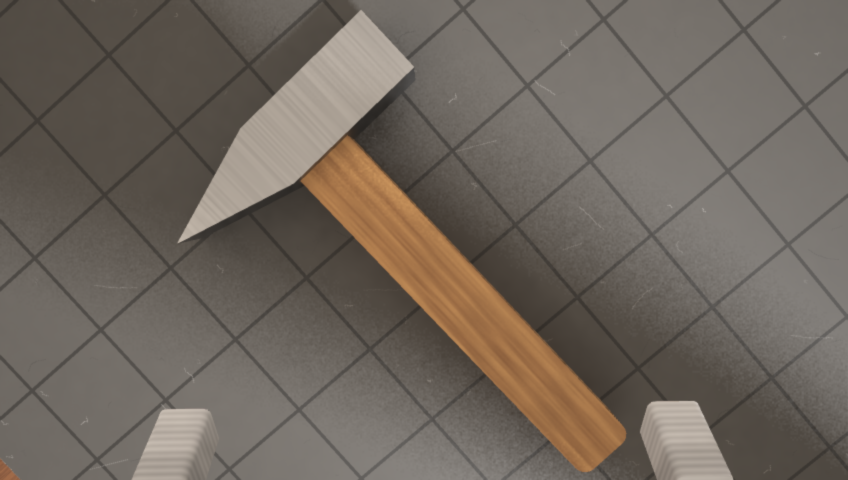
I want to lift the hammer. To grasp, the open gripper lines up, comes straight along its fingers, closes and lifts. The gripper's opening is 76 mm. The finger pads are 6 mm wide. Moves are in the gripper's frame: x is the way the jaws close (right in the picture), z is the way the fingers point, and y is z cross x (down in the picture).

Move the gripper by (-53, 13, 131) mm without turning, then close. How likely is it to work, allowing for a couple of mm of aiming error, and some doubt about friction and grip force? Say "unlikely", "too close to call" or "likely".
too close to call

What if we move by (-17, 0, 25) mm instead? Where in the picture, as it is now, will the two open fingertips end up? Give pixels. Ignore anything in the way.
(168, 327) and (526, 321)

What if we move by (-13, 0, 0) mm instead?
(143, 424) and (569, 418)

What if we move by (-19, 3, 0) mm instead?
(113, 435) and (533, 429)

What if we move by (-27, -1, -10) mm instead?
(33, 468) and (496, 460)

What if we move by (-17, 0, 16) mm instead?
(154, 360) and (535, 354)
